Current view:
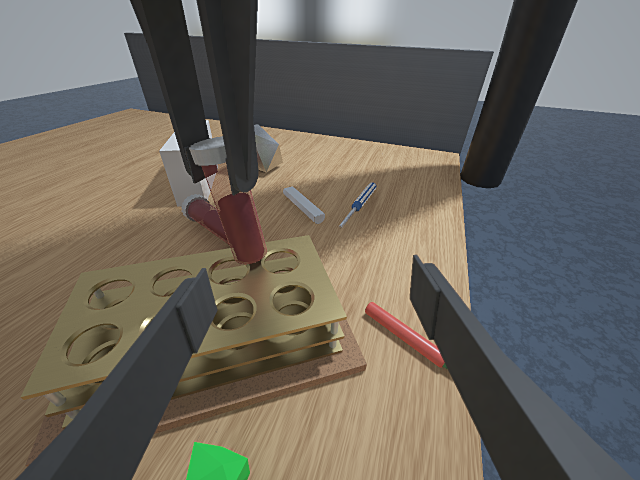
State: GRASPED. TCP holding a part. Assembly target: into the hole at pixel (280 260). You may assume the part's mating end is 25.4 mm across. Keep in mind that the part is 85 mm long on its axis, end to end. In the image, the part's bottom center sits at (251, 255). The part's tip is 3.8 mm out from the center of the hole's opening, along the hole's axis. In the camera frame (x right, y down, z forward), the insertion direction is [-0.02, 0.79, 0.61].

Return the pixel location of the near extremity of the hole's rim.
(283, 272)
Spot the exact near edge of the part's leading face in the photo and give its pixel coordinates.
(251, 263)
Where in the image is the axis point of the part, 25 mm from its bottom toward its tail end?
(242, 227)
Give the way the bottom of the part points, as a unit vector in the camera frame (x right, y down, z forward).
[0.12, 0.83, 0.54]
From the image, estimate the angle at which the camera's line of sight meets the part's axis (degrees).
58 degrees
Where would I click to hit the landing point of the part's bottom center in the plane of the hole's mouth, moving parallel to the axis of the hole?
(251, 258)
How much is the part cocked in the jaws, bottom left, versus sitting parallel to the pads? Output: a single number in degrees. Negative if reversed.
-10
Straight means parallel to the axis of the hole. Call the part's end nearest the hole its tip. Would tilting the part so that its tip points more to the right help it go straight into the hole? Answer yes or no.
no
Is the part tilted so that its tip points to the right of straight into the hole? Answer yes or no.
yes
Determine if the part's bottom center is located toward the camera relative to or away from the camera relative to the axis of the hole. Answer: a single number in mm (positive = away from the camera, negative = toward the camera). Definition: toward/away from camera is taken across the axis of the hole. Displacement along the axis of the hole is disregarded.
6.5
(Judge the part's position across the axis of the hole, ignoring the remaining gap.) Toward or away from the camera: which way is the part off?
Away from the camera
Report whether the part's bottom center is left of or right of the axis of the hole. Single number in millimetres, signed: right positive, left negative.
-21.9
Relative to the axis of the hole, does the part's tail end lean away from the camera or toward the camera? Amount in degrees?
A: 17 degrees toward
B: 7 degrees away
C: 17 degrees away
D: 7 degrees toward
B
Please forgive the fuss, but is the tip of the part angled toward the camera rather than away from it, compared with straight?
Yes
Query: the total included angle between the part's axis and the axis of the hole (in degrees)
10 degrees
